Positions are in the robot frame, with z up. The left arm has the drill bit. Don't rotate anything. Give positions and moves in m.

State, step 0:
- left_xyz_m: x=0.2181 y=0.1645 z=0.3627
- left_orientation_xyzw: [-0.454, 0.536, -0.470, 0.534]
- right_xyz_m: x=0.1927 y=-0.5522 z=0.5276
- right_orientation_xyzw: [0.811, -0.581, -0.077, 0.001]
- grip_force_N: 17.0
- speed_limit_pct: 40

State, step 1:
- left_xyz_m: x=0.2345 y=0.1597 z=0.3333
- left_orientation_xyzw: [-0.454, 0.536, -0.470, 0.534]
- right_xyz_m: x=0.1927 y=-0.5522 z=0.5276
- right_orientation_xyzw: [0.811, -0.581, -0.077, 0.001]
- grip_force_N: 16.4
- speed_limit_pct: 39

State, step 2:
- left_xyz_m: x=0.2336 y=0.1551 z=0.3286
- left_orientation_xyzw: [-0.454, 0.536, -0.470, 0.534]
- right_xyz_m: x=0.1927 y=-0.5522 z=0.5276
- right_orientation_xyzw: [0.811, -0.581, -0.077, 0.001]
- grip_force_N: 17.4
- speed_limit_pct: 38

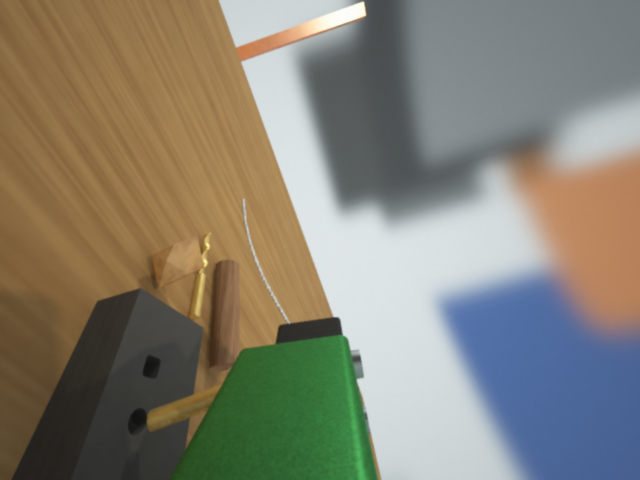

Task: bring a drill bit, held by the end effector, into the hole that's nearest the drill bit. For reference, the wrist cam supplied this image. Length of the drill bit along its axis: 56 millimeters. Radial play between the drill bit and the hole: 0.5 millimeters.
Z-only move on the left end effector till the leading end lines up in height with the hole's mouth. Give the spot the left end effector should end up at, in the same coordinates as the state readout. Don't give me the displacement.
x=0.2336 y=0.1551 z=0.3240
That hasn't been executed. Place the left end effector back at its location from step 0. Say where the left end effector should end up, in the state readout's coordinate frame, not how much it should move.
x=0.2181 y=0.1645 z=0.3627
